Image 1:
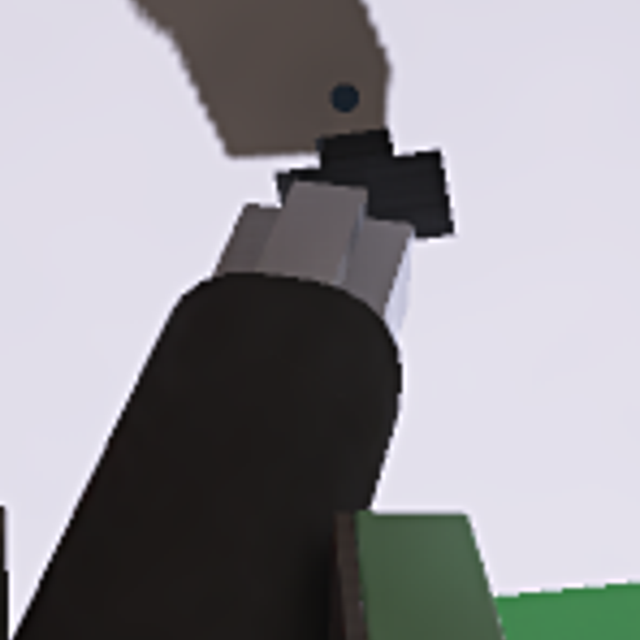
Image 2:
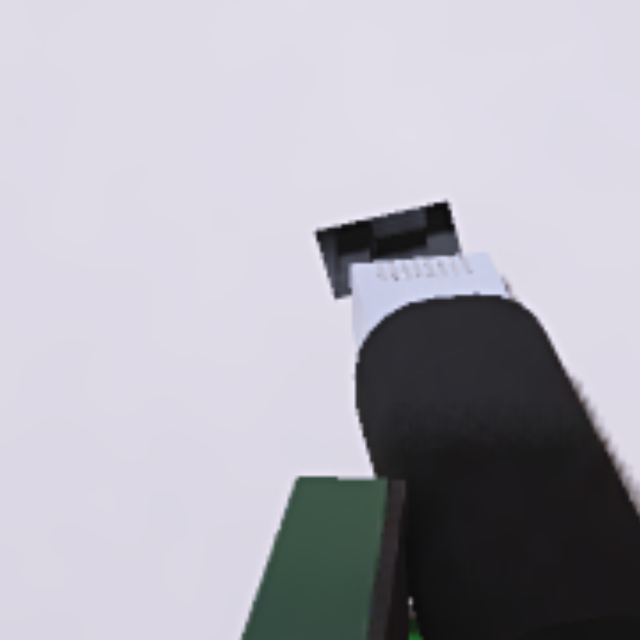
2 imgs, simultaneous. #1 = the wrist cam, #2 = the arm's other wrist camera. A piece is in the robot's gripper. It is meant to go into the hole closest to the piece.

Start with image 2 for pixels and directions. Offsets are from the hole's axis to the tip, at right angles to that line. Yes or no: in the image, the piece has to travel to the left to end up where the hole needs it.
Yes
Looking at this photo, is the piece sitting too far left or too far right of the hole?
It's sitting too far right.
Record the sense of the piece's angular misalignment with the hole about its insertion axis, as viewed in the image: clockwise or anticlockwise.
clockwise
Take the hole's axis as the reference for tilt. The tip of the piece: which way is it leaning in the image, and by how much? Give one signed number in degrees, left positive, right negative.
8°
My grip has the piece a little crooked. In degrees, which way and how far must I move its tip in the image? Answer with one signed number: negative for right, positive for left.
-8°
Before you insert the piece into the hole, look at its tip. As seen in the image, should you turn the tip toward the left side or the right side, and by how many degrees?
The right side, 8 degrees
